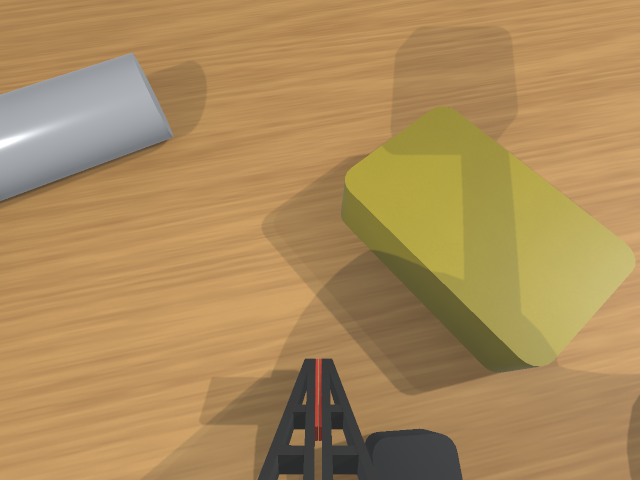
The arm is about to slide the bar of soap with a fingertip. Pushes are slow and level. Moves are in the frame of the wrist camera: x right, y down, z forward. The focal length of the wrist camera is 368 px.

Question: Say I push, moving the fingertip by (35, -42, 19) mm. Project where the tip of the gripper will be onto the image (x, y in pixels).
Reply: (410, 237)

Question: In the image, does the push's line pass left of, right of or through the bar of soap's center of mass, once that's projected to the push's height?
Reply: Left of it

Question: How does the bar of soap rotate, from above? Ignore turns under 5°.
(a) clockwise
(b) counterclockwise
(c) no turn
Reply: a

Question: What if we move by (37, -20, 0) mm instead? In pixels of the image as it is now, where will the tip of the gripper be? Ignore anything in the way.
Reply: (433, 305)
